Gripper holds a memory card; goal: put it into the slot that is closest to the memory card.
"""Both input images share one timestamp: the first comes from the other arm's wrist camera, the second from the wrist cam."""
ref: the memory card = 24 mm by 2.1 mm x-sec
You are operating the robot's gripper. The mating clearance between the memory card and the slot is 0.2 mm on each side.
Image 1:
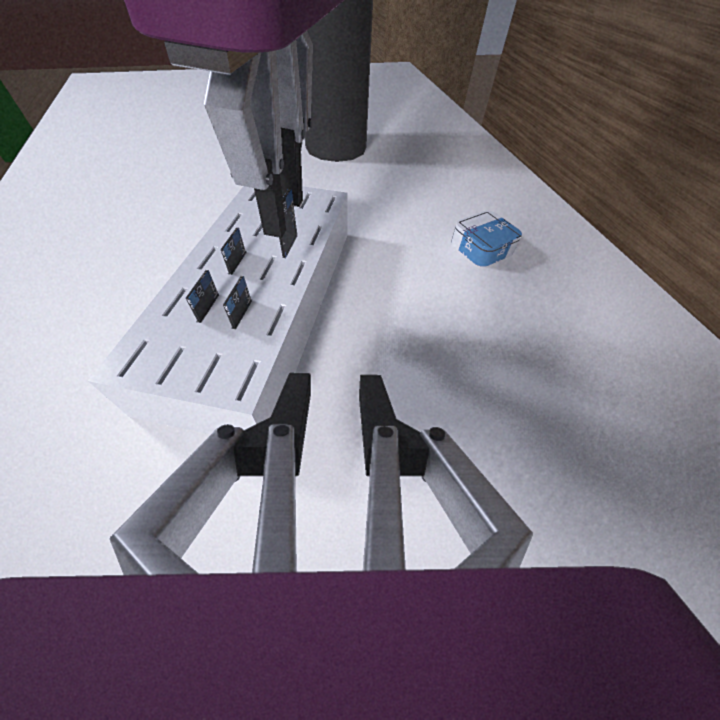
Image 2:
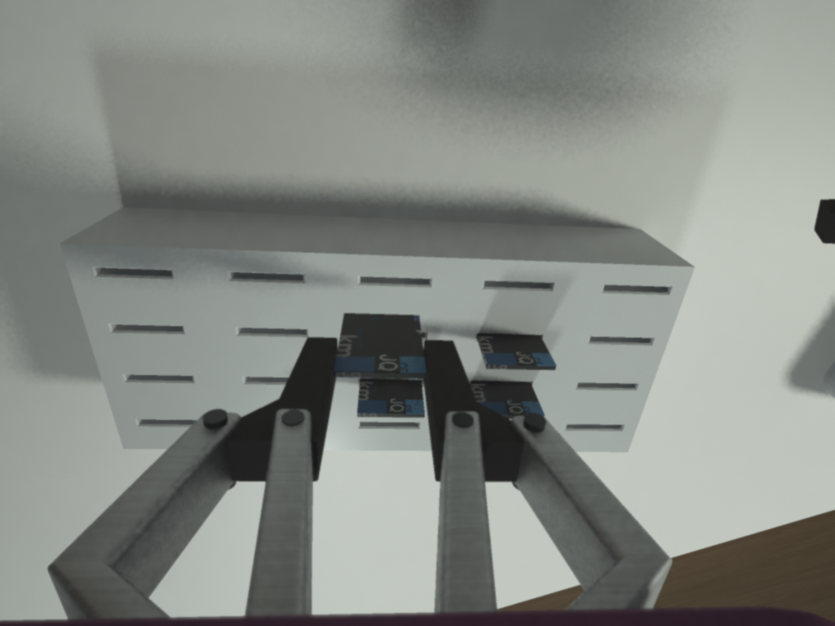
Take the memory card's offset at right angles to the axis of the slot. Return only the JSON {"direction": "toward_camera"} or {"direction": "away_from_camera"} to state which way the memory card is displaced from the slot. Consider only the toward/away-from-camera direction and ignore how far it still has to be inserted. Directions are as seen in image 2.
{"direction": "away_from_camera"}
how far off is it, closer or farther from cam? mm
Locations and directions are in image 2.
farther, 5 mm
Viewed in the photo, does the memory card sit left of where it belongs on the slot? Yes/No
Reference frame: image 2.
Yes
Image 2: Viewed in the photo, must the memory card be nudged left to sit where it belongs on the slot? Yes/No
No
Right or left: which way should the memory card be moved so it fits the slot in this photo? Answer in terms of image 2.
right
